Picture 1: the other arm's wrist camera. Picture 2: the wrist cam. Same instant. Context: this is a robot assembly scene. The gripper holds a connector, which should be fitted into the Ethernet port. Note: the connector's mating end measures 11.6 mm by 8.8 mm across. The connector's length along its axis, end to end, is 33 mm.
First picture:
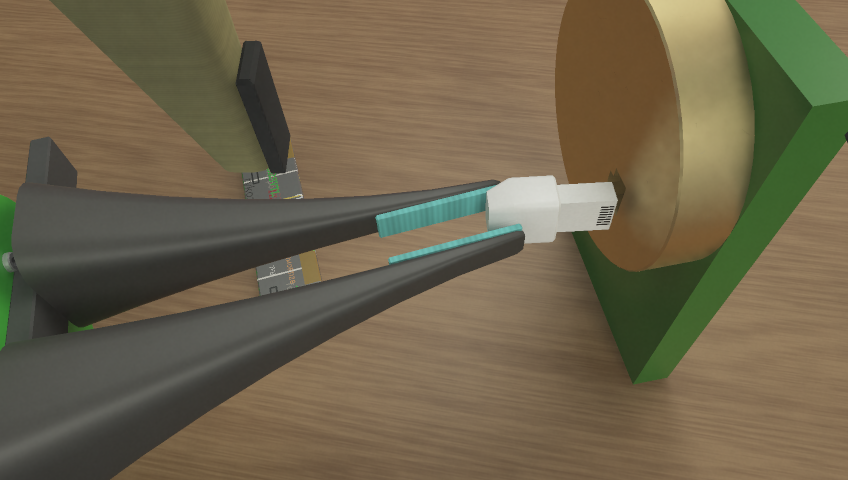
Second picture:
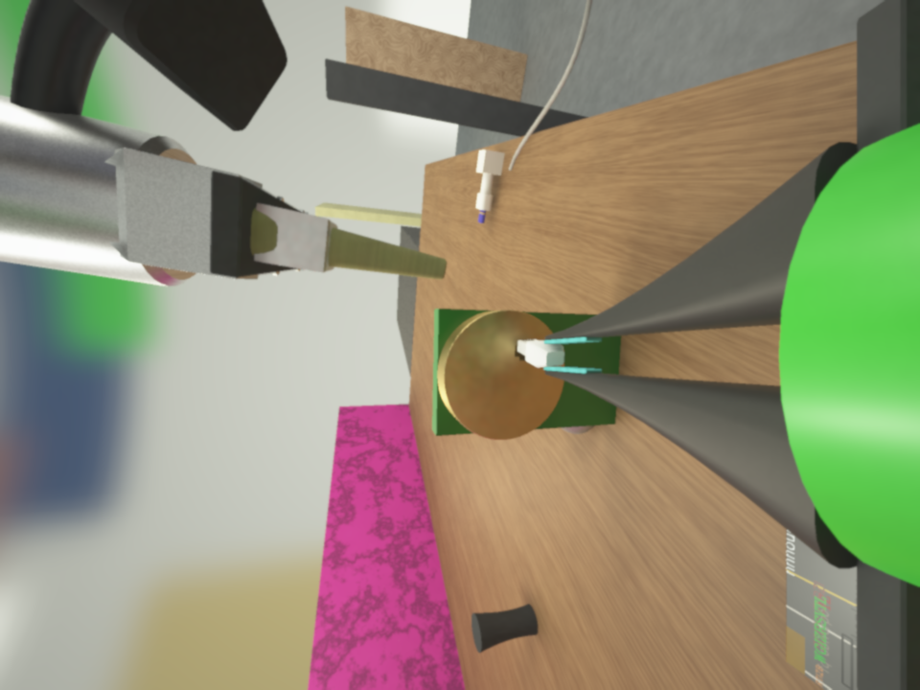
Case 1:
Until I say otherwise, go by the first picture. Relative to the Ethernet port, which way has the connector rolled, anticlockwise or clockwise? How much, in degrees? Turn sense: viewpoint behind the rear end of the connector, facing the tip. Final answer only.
anticlockwise, 4 deg
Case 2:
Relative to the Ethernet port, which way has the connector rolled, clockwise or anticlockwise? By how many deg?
anticlockwise, 4 deg
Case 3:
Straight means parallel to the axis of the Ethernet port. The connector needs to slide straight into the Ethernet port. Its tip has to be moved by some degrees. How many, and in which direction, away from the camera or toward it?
5 degrees, away from the camera.
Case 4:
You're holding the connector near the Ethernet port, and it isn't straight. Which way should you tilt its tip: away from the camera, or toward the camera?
away
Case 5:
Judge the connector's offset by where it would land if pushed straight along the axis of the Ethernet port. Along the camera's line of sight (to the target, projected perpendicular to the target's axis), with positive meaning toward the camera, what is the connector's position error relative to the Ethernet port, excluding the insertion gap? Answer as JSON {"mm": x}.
{"mm": 2}
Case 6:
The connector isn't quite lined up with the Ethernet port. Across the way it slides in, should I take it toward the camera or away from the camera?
away
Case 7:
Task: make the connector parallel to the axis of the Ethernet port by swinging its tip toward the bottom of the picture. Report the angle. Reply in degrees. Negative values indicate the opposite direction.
-7
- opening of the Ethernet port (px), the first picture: [616, 192]
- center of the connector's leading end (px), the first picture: [610, 205]
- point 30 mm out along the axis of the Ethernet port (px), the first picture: [508, 212]
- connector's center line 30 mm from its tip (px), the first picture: [498, 212]
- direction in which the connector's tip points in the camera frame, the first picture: [1.00, -0.06, -0.02]
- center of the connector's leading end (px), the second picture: [526, 345]
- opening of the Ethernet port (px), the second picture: [523, 351]
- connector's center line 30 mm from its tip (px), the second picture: [552, 357]
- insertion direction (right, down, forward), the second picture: [-0.27, -0.09, 0.96]
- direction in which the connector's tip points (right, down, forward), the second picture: [-0.26, -0.24, 0.93]
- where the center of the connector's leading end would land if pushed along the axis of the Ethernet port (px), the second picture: [524, 344]
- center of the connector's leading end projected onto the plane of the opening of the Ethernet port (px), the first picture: [621, 204]
